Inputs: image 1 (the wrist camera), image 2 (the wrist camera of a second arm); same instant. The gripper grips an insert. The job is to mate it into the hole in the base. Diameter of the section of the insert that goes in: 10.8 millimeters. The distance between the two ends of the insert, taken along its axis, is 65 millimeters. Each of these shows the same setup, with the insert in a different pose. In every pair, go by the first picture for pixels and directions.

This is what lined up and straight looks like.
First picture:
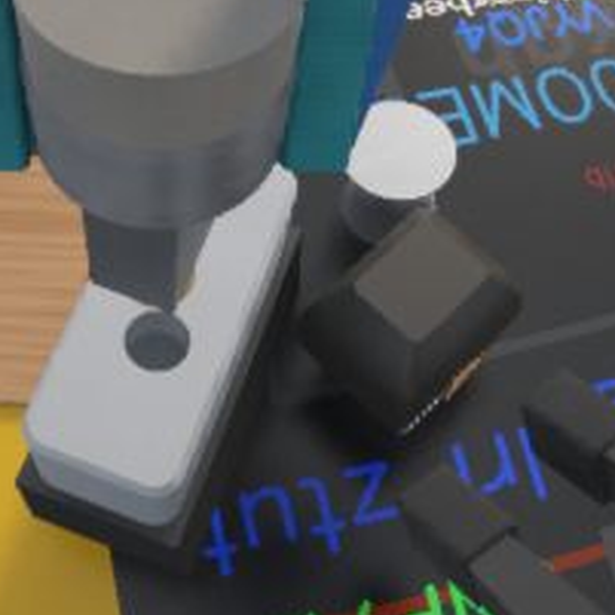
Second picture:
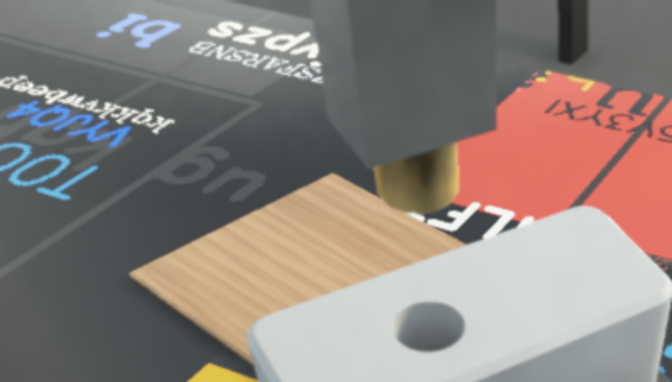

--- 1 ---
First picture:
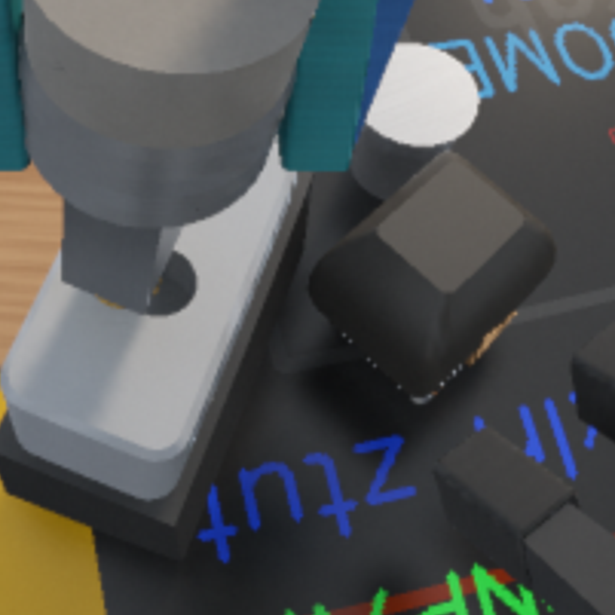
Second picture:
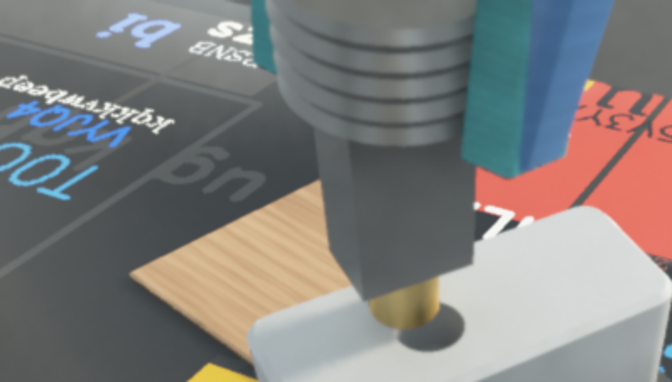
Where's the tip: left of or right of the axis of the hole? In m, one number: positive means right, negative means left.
-0.0051

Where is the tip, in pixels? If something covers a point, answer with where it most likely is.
(123, 275)

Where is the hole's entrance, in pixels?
(158, 281)

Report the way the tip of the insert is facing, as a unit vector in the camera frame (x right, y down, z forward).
[-0.11, 0.49, 0.87]
